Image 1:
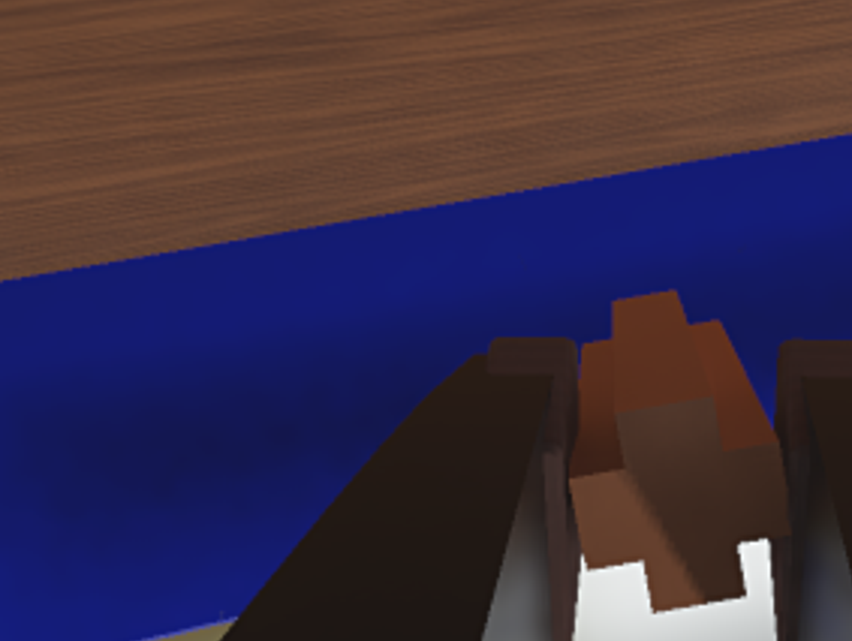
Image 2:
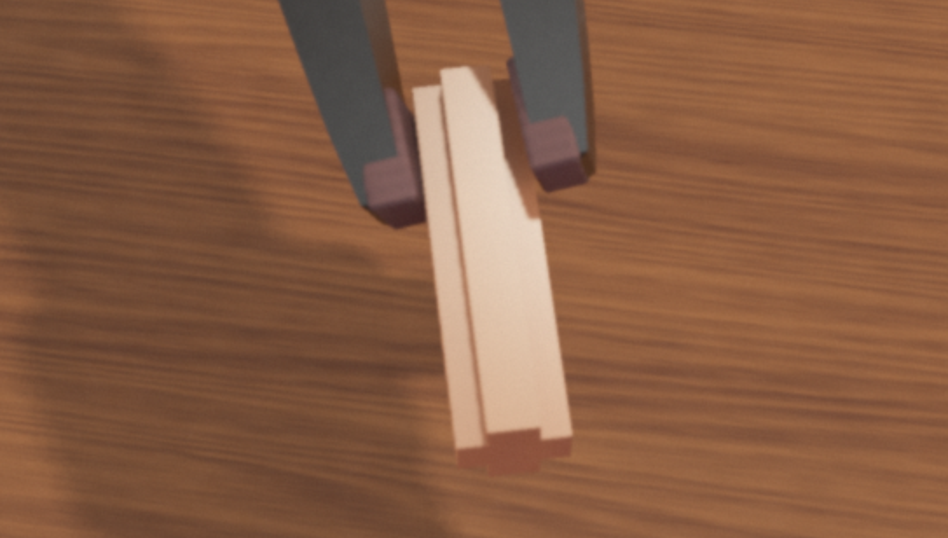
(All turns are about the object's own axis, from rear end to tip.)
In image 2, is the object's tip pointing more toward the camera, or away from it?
toward
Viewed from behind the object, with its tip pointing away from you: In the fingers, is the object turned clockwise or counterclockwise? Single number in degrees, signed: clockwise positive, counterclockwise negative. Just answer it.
-10.2
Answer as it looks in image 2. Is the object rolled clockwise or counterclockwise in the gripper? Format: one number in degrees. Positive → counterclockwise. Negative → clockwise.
-10.2
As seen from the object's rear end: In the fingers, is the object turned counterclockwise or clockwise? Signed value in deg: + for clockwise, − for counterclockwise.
-10.2
